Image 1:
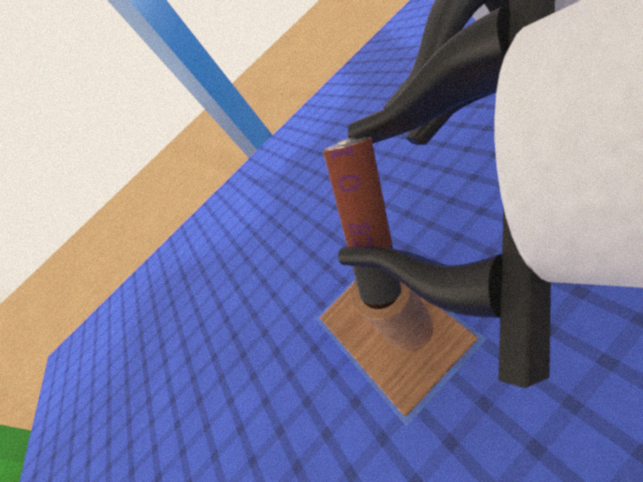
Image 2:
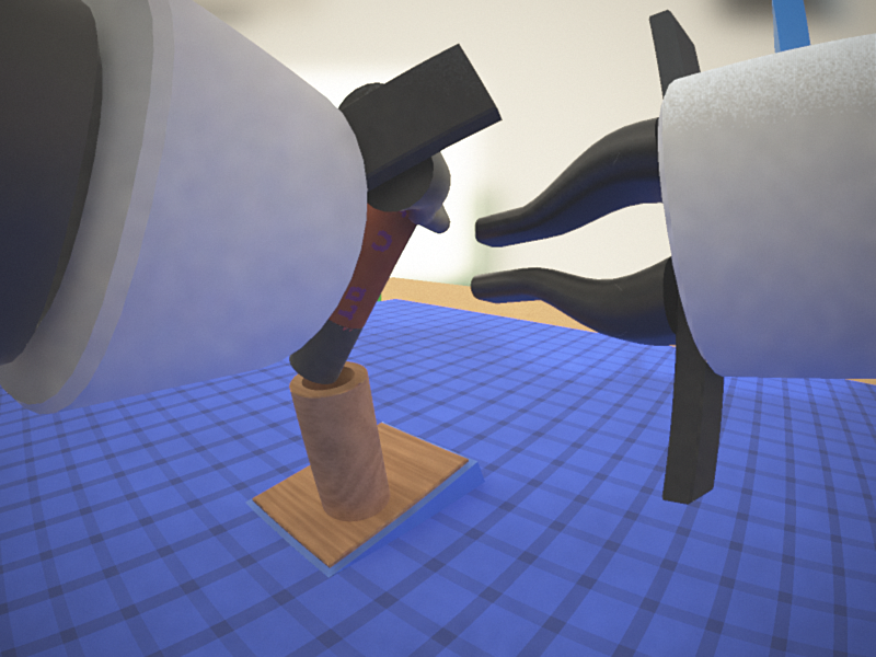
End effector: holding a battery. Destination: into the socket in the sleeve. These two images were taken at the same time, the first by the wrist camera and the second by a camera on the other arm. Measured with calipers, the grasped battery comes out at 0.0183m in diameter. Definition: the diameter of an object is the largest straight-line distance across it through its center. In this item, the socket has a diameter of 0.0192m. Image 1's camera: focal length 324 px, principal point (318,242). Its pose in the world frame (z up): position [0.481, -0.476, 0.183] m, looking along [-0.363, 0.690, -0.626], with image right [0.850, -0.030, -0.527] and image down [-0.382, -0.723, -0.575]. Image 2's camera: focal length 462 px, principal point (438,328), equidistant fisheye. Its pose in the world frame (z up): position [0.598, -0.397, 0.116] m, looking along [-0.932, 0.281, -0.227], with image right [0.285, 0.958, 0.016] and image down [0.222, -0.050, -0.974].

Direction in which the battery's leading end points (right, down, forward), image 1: [0.26, 0.90, 0.35]
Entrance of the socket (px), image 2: (328,377)
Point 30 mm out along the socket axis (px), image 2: (312,295)
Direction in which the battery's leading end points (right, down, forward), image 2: [-0.48, 0.82, 0.32]
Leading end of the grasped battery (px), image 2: (313,368)
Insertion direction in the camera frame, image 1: [0.44, 0.50, 0.75]

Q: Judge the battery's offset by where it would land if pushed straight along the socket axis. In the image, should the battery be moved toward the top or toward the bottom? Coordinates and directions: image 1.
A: Top

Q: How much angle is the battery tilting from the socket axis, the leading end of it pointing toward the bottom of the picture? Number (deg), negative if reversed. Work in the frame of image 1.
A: 33
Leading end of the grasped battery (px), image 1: (380,293)
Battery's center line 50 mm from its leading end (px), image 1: (355,182)
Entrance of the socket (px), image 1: (379,289)
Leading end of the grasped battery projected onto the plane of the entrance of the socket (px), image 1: (383,297)
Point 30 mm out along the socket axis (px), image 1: (356,259)
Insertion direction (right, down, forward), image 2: [0.09, 0.93, 0.35]
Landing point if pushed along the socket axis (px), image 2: (316,381)
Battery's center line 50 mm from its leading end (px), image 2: (376,239)

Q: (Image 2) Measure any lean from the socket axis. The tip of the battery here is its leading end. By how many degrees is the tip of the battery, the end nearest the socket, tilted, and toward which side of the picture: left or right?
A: 32° to the left

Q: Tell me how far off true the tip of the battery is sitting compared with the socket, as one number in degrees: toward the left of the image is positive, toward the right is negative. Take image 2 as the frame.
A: 32°
